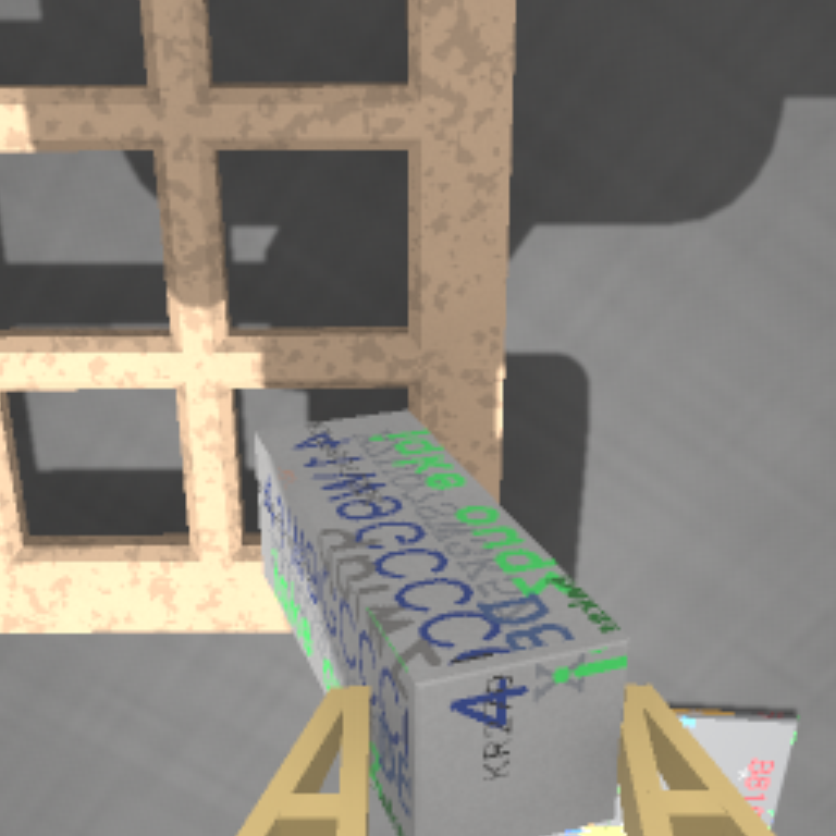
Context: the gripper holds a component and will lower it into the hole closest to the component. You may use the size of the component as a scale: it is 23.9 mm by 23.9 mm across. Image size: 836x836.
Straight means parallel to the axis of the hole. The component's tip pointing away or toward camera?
away
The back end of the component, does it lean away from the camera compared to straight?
No
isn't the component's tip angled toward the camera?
no
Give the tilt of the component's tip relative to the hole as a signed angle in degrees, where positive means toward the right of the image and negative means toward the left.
-19.0°
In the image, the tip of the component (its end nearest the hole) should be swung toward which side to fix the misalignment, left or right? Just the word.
right
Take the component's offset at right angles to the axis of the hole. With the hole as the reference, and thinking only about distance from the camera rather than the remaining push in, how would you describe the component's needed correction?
Further from the camera
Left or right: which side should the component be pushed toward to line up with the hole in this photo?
left
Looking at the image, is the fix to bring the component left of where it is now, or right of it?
The fix is to bring it left.
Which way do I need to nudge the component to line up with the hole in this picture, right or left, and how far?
Left, 2.2 mm
